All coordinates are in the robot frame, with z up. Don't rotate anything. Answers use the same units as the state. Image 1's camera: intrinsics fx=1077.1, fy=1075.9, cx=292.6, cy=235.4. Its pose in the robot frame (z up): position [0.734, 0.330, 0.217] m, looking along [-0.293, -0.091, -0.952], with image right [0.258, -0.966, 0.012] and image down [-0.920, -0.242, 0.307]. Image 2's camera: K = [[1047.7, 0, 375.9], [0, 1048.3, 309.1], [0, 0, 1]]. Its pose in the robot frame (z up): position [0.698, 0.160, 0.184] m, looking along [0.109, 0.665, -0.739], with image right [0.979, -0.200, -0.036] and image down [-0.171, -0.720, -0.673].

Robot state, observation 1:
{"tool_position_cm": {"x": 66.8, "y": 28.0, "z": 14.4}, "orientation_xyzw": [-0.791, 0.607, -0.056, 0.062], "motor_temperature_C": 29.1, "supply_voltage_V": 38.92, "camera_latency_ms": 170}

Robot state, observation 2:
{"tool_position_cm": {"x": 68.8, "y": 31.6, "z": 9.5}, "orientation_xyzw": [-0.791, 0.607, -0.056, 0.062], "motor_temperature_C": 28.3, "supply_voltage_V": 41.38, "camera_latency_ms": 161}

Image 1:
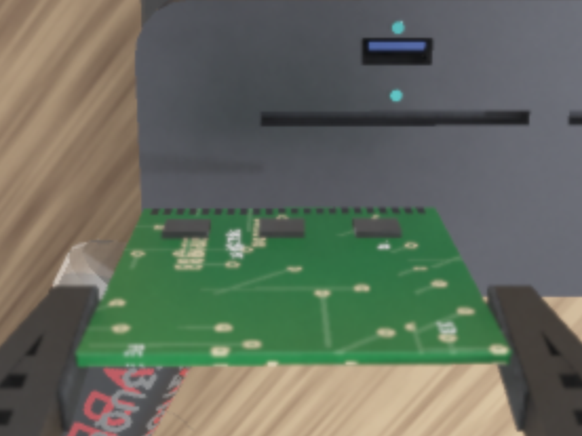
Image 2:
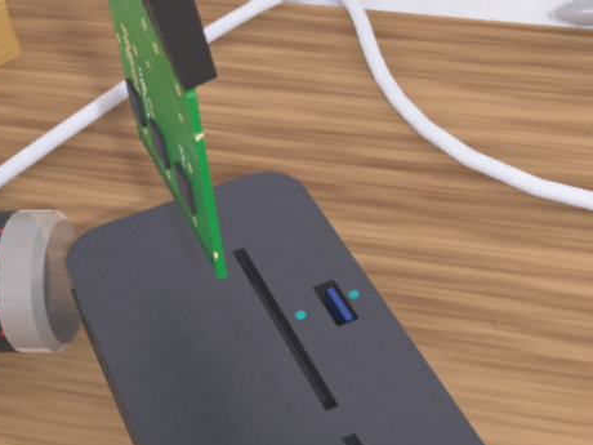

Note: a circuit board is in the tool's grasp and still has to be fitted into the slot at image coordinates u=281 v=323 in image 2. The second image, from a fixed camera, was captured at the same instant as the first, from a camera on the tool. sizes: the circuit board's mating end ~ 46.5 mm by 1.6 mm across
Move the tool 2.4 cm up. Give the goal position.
{"x": 68.8, "y": 31.6, "z": 11.9}

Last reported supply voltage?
41.38 V

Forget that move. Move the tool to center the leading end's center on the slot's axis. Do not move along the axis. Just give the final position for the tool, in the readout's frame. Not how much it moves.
{"x": 70.3, "y": 30.1, "z": 9.5}
